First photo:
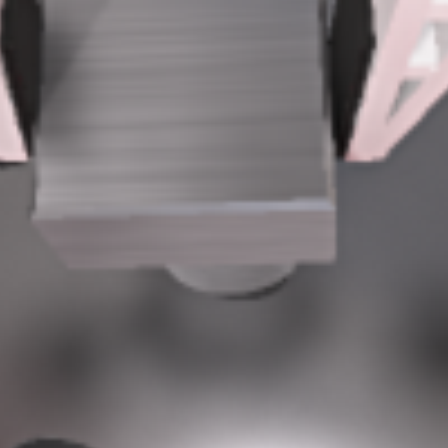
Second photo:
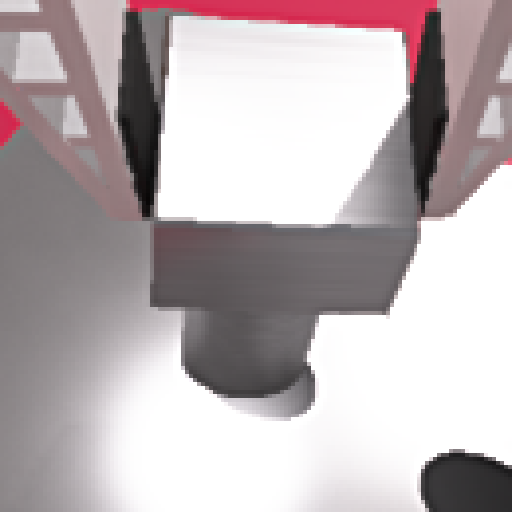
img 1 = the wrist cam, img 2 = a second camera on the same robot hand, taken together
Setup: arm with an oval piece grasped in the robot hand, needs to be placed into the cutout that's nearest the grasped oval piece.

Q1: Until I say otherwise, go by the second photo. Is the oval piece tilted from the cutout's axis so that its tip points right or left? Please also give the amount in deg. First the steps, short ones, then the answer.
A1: Tip at [243, 361]
50 mm back along its center line: [264, 248]
If it were straight, that would be at [252, 246]
The difference has a component of 12.2 px right
At about 5.66 px/mm, that's 12.2 / 5.66 = 2.2 mm
Its back end leans asin(2.2 / 50) = 3° that way, so its tip points left
Answer: 3° left

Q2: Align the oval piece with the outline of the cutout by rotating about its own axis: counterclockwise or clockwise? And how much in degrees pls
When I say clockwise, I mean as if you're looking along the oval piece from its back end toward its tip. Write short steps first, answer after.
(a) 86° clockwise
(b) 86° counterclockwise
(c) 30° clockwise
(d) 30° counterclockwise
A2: Across its tip, its midline runs from [181, 358] to [304, 363]
Matched to the cutout, that would run from [191, 330] to [296, 392]
So it's rolled about 30° counterclockwise
Answer: c

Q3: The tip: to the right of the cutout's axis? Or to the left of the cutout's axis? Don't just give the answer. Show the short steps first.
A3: Tip at [243, 361], cutout at [252, 370]
Gap along the axis ≈ 0.7 mm
Pushed straight in, it lands at [242, 362]
Its miss has a component of 10.7 px left
Scale that way ≈ 4.65 px/mm
Offset = 10.7 / 4.65 = 2.3 mm
Answer: Left
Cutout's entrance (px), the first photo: [219, 243]
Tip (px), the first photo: [230, 250]
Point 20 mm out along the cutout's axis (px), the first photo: [215, 214]
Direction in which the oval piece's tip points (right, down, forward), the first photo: [0.10, 0.35, 0.93]
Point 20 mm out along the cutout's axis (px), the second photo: [256, 330]
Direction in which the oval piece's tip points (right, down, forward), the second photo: [-0.10, 0.53, 0.84]
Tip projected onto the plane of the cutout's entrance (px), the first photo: [231, 251]
